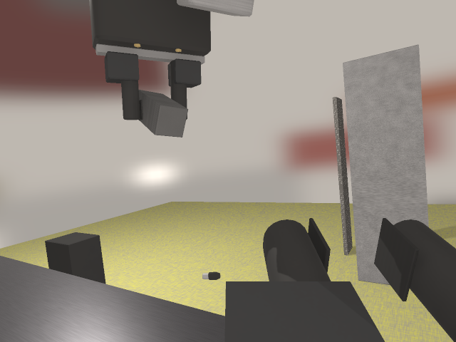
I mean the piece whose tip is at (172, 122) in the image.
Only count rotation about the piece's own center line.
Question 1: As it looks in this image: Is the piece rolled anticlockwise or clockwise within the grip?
Clockwise

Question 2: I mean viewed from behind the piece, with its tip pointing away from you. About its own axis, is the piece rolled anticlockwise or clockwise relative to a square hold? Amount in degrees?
Anticlockwise, 8 degrees
